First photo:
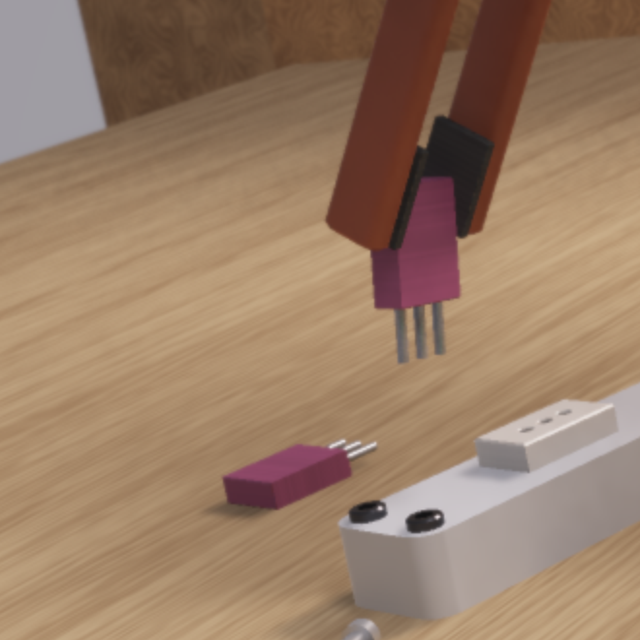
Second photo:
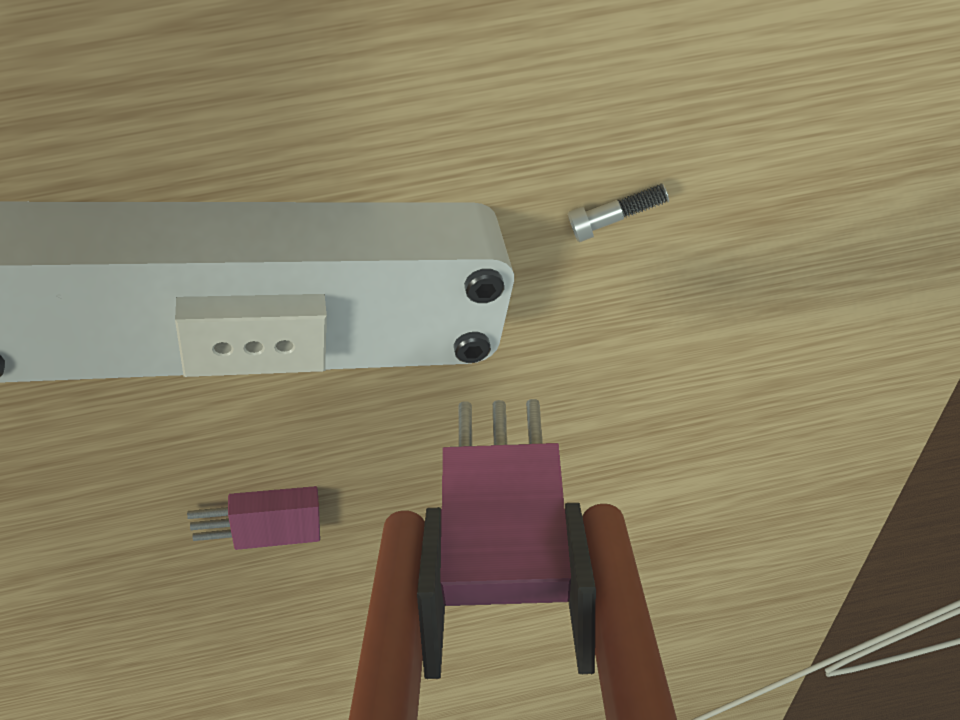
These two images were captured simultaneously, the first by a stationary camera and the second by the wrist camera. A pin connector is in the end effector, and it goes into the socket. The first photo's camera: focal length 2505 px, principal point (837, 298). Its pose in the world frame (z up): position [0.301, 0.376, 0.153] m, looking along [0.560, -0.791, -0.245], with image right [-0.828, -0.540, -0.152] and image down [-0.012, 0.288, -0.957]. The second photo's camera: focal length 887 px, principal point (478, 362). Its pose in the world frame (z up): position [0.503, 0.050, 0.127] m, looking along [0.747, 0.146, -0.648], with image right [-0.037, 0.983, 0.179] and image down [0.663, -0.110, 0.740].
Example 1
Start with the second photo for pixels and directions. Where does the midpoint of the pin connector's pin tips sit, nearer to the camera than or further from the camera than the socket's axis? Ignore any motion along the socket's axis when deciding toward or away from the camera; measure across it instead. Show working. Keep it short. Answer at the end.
The second photo: leading end at (499, 404), socket at (254, 348)
The first photo: leading end at (422, 358), socket at (544, 421)
Let g be the gap along the axis, d the offset away from the second photo's camera, and s the offset to the right in the second photo
s ≈ 37.2 mm
In the second photo it looks 9.0 mm out along the axis: 0.73 g + 0.67 d - 0.11 s = 9.0
In the first photo it looks -18.8 mm across the axis (right is positive): -0.76 d - 0.65 s = -18.8
Solving: g = 24.4 mm, d = -7.1 mm
Final answer: Nearer
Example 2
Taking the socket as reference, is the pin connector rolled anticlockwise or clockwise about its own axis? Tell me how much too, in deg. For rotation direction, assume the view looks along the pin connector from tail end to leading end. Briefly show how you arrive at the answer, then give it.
Across its leading end, its midline runs from (459, 405) to (538, 402)
Matched to the socket, that would run from (459, 401) to (538, 407)
So it's rolled about 11° anticlockwise
Final answer: 11° anticlockwise
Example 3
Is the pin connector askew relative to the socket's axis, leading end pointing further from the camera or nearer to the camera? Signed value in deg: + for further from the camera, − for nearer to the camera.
1
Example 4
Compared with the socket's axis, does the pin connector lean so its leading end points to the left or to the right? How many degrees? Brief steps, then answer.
Leading end at (499, 404)
30 mm back along its center line: (505, 586)
If it were straight, that would be at (544, 584)
The difference has a component of 38.5 px to the left
At about 7.75 px/mm, that's 38.5 / 7.75 = 5.0 mm
Its tail end leans asin(5.0 / 30) = 10° that way, so its leading end points to the right
Final answer: 10° right
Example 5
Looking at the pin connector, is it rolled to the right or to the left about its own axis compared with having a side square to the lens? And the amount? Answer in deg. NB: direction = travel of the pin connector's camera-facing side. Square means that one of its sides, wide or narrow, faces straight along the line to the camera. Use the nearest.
0°
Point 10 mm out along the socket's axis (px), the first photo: (535, 371)
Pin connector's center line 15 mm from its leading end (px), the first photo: (416, 273)
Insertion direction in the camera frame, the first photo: [0.15, 0.96, 0.25]
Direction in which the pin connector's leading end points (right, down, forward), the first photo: [0.05, 0.99, 0.12]
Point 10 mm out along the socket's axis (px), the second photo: (255, 393)
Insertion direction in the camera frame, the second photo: [-0.18, -0.74, 0.65]
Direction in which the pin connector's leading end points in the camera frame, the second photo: [-0.01, -0.74, 0.67]
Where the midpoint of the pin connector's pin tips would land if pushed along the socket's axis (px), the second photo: (470, 291)
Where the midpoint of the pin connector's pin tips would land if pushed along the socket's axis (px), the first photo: (448, 490)
